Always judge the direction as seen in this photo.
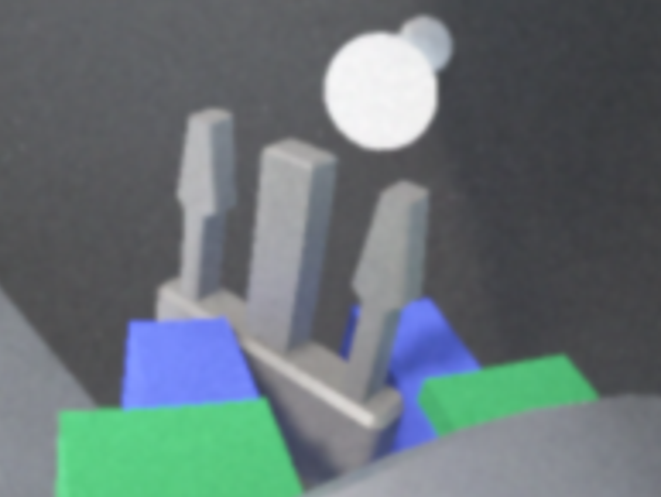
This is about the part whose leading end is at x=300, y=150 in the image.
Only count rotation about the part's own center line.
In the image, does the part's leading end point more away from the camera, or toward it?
Toward
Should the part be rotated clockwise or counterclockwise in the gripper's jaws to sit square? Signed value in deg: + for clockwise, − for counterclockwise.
31.4
